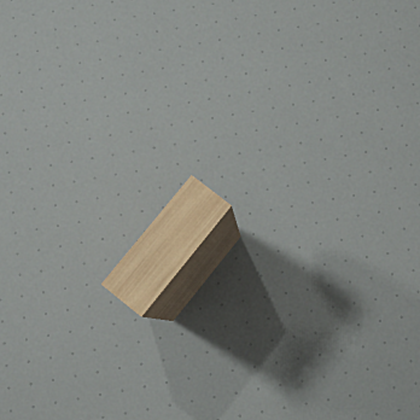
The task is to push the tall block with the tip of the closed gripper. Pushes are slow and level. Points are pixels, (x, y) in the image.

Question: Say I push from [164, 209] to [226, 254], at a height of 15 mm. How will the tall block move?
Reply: It slides, and turns clockwise by about 50° (seen from above).
